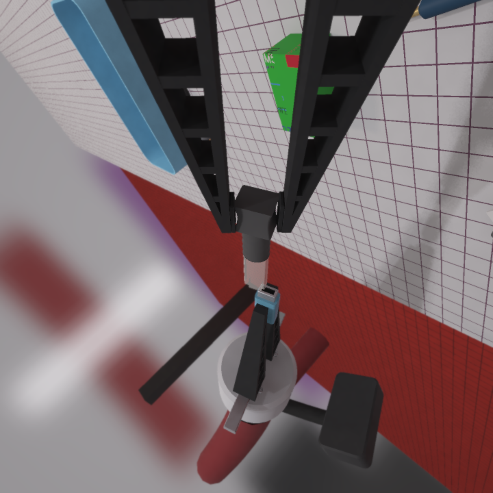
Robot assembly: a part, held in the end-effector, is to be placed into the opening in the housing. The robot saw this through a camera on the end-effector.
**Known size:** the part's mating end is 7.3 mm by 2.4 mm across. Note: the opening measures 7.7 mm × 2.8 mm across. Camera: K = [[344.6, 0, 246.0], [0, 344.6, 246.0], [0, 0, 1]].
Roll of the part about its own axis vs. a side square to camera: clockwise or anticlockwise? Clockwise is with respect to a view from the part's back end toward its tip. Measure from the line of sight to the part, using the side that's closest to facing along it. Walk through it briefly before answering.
Across its tip, its midline runs from (249, 285) to (261, 289)
Square to the camera, that would run from (249, 287) to (262, 287)
So it's rolled about 18° clockwise
So: clockwise
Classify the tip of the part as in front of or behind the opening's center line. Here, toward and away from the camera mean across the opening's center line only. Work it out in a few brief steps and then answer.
Tip at (255, 287), opening at (268, 290)
Gap along the axis ≈ 4.4 mm
Pushed straight in, it lands at (255, 291)
Its miss has a component of 1.6 px toward the viewer
Scale that way ≈ 1.54 px/mm
Offset = 1.6 / 1.54 = 1.0 mm
So: in front
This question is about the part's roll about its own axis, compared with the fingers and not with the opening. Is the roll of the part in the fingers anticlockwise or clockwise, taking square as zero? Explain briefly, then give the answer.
Across its tip, its midline runs from (249, 285) to (261, 289)
Square in the fingers, that would run from (249, 287) to (262, 287)
So it's rolled about 19° clockwise
So: clockwise
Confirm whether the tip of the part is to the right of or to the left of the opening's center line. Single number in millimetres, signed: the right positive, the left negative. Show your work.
Tip at (255, 287), opening at (268, 290)
Gap along the axis ≈ 4.4 mm
Pushed straight in, it lands at (255, 291)
Its miss has a component of 12.4 px to the left
Scale that way ≈ 1.74 px/mm
Offset = 12.4 / 1.74 = 7.1 mm
So: -7.1
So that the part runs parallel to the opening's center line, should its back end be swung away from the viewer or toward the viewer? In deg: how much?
0 degrees
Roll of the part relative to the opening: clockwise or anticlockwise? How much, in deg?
anticlockwise, 5 degrees
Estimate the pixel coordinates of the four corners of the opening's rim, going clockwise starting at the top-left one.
(262, 286), (275, 290), (273, 294), (260, 289)
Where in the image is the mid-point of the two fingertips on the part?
(256, 225)
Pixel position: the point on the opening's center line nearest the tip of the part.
(268, 286)
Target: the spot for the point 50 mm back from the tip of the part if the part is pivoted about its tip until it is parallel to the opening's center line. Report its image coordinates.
(256, 233)
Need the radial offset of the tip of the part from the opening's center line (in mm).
7.2 mm
